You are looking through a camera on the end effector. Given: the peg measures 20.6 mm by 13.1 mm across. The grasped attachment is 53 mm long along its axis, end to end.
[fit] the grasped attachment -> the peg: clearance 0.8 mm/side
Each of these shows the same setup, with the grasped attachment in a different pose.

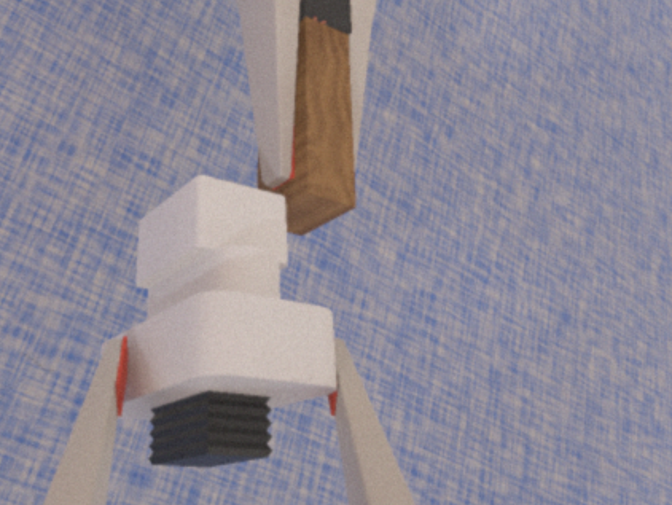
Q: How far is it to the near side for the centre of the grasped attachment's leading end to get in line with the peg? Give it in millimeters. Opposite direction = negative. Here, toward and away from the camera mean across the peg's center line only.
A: -4.2
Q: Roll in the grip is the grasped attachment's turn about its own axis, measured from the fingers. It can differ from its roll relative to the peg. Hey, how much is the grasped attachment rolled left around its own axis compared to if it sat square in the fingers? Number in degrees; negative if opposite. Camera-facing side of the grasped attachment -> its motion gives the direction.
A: -30
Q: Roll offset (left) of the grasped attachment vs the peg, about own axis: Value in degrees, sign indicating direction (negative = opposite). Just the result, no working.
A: 0
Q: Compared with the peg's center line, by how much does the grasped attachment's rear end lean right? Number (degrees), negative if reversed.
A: 2
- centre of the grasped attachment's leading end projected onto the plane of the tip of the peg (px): [209, 206]
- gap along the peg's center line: 0.7 mm

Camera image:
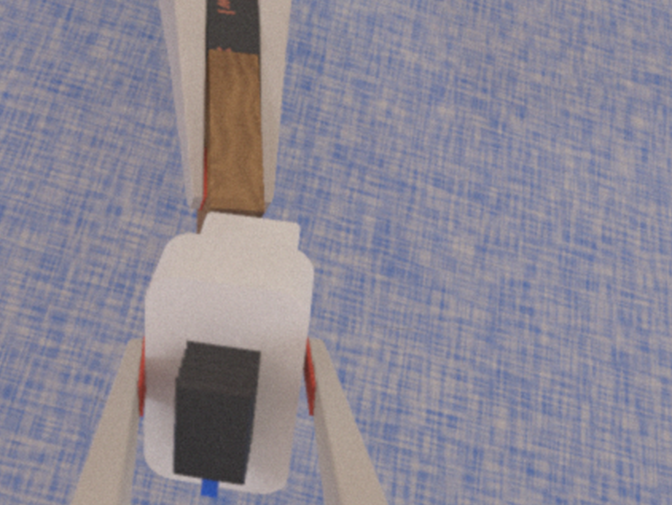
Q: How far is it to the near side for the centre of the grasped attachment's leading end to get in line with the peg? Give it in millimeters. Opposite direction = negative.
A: 0.9
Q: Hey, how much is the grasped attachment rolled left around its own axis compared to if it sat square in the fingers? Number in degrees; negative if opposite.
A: -3
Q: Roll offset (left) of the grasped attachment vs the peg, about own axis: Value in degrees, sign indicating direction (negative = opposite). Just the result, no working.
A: 10
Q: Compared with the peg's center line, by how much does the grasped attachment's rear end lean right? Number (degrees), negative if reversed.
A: -9
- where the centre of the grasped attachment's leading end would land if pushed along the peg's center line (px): [247, 229]
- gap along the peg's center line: 10.5 mm

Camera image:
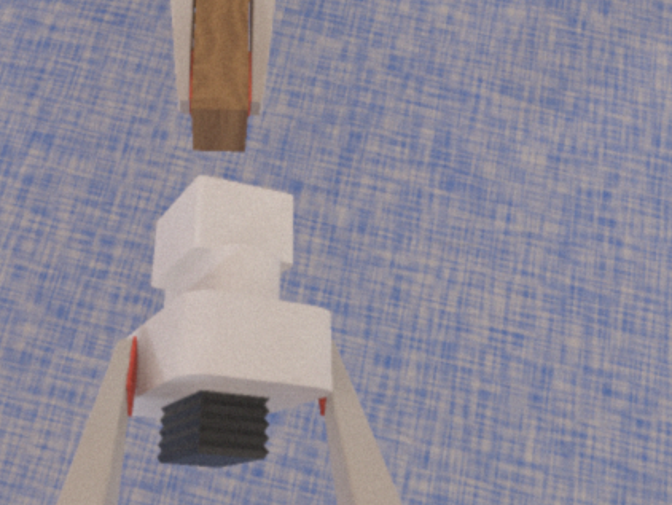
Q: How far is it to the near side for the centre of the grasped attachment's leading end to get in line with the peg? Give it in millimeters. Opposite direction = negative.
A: -2.9
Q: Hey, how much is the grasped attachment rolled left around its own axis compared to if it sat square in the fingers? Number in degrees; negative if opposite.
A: -21
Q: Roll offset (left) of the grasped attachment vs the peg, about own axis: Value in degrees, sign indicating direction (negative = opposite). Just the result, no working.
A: -21
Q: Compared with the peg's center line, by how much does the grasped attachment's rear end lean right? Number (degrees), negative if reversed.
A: -1
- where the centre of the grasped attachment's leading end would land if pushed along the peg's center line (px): [224, 125]
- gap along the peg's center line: 21.6 mm

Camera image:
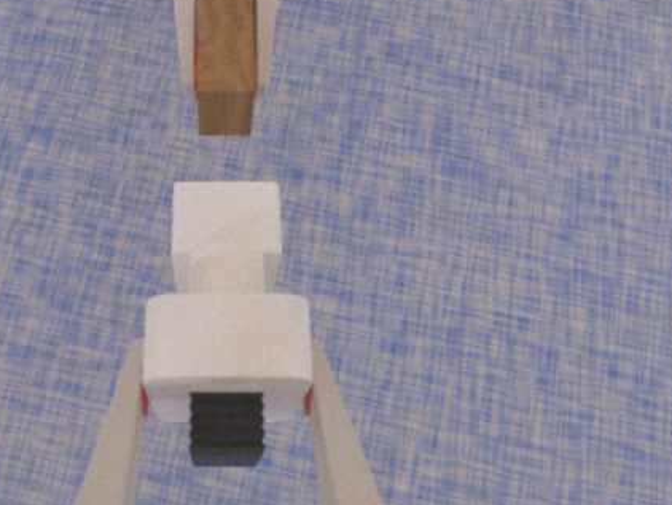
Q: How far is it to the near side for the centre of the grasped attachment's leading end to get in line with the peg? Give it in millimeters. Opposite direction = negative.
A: 0.0
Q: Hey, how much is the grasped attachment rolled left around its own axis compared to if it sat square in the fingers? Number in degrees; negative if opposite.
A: 0
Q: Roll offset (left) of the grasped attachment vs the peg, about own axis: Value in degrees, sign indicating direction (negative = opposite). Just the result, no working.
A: 0
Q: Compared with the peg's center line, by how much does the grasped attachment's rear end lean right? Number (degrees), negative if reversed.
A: 0
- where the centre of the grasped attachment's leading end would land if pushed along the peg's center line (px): [225, 114]
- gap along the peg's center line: 24.5 mm

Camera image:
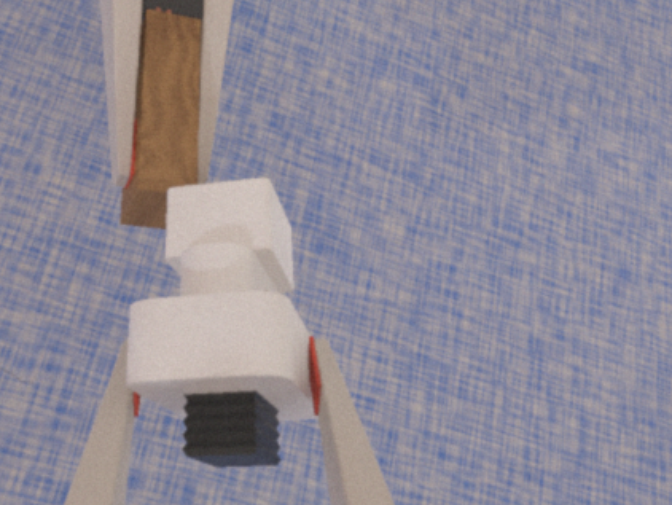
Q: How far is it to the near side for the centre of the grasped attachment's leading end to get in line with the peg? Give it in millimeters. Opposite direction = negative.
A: -1.8
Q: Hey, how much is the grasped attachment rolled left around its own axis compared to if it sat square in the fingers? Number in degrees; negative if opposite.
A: 15
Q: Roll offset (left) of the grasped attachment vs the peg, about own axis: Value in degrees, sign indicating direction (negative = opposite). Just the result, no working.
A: 31
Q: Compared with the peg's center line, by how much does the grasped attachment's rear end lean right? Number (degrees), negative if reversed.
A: 0
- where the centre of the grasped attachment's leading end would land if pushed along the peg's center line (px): [232, 208]
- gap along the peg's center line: 0.1 mm

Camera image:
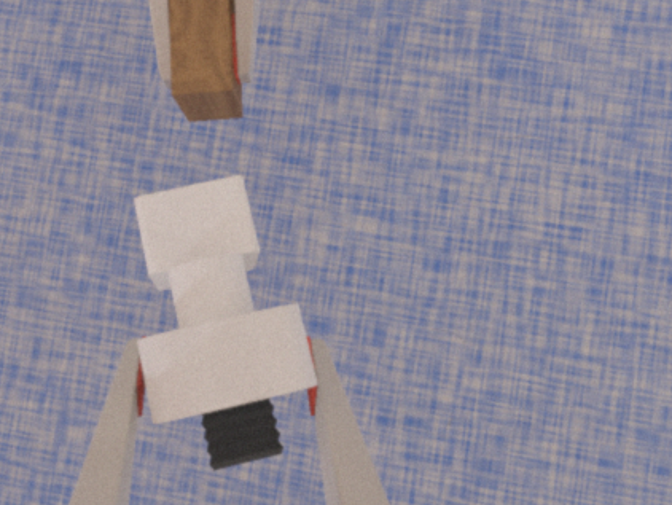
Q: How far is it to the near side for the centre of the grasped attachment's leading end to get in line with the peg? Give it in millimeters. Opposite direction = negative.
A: -3.7
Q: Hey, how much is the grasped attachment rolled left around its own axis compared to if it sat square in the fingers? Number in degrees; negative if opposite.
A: 0
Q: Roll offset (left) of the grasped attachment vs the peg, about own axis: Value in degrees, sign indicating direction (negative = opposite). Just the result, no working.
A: -9
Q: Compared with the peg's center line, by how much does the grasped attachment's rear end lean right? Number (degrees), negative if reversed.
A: 11
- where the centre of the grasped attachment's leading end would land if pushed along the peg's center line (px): [187, 102]
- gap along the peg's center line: 22.5 mm

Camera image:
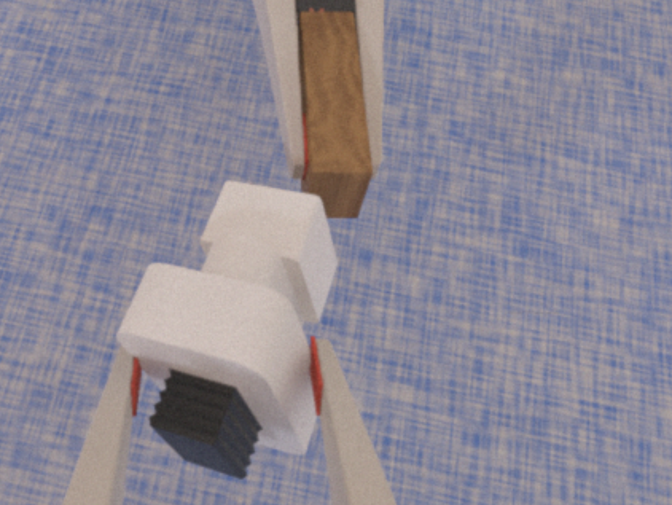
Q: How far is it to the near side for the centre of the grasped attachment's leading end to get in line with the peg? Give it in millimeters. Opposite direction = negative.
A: 0.3
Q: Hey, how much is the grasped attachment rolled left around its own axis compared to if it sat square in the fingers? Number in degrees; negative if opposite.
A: 16
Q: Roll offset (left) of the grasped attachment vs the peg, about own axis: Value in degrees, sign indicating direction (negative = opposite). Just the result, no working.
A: 16
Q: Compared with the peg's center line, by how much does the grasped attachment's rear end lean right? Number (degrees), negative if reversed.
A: -20
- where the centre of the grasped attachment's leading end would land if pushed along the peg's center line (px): [282, 200]
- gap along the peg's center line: 6.0 mm

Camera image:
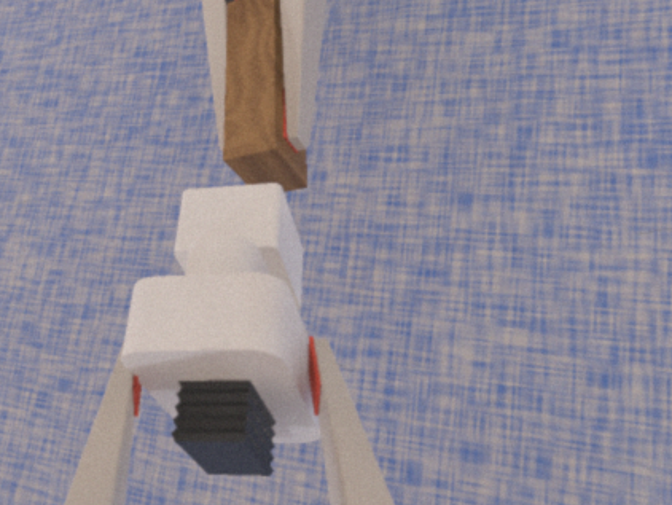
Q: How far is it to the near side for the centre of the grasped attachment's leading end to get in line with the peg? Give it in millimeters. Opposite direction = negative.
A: -1.4
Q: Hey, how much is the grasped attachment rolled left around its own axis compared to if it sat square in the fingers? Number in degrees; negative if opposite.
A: 15
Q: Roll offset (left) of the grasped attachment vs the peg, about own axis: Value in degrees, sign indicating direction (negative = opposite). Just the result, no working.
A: -11
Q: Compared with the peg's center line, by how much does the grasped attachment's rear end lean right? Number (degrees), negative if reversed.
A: -4
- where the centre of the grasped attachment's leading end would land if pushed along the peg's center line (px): [246, 171]
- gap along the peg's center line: 13.1 mm
